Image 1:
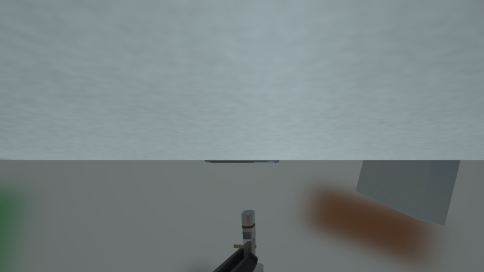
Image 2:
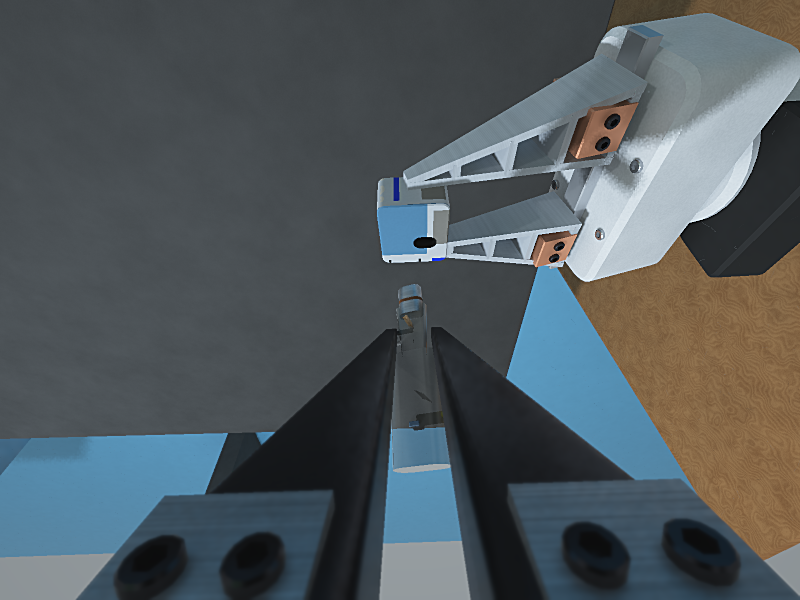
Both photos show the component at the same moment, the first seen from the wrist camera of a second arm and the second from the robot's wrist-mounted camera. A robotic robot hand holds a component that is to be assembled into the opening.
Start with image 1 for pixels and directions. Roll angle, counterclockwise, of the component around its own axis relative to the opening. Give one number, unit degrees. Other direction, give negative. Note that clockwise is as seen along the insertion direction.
17

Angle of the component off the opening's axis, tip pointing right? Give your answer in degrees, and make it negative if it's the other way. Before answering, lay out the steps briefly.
Tip at (247, 212)
10 mm back along its center line: (249, 234)
If it were straight, that would be at (247, 234)
The difference has a component of 1.2 px right
At about 2.27 px/mm, that's 1.2 / 2.27 = 0.5 mm
Its tail end leans asin(0.5 / 10) = 3° that way, so its tip points left
Final answer: -3

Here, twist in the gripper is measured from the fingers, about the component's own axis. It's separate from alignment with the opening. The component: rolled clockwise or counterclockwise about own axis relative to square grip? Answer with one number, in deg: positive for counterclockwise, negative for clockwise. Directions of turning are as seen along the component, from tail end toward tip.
17

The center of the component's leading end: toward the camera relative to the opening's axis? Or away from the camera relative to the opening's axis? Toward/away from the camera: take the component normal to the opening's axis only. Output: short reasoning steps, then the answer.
Image 1: tip at (247, 212), opening at (250, 160)
Image 2: tip at (409, 289), opening at (424, 242)
Let g be the gap along the axis, d the offset away from image 1's camera, and s the offset to the right in image 1
s ≈ -1.1 mm
In image 1 it looks 22.6 mm out along the axis: 0.99 g - 0.1 d = 22.6
In image 2 it looks -6.5 mm across the axis (right is positive): -1.0 d - 0.03 s = -6.5
Solving: g = 23.5 mm, d = 6.5 mm
Final answer: Away

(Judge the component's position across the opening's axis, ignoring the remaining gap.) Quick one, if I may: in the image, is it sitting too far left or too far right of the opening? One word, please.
left

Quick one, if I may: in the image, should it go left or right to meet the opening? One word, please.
right
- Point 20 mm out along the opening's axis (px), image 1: (250, 208)
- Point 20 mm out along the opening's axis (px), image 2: (427, 282)
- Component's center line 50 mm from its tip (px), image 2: (420, 440)
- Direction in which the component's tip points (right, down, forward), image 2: [-0.05, -0.83, 0.56]
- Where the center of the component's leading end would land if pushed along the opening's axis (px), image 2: (408, 241)
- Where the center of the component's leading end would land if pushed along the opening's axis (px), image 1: (248, 159)

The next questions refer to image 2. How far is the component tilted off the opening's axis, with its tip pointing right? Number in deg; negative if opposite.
-2

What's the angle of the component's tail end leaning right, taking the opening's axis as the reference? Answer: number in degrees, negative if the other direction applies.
2
